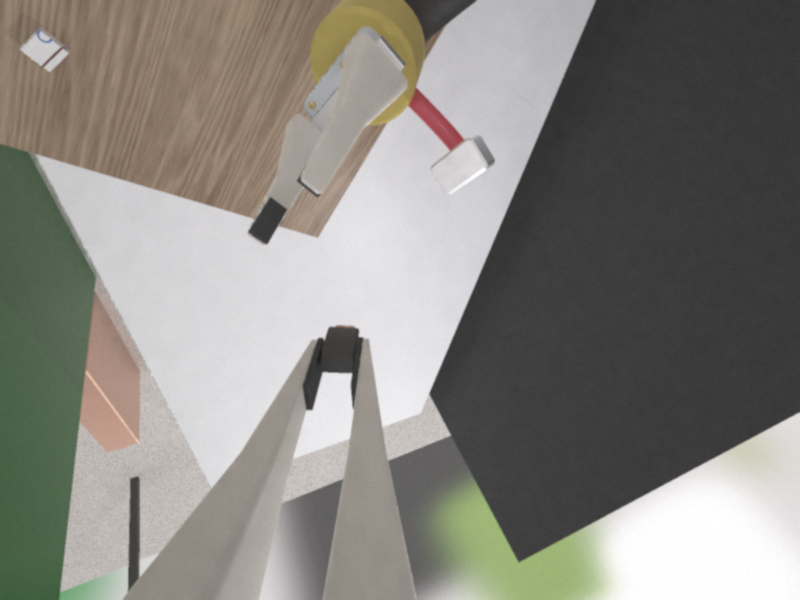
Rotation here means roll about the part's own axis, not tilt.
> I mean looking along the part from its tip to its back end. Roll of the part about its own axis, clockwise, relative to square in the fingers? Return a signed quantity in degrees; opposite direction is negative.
-5

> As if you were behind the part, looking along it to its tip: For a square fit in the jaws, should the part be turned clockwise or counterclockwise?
Counterclockwise

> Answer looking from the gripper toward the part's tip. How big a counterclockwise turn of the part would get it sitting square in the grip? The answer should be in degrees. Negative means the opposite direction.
5
